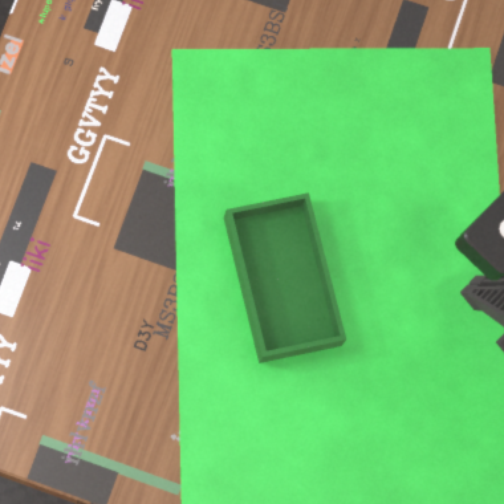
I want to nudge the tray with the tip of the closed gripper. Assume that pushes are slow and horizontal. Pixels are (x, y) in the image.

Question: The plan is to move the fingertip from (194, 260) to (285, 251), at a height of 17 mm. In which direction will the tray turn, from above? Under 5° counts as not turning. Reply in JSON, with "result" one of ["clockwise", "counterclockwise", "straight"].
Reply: {"result": "clockwise"}
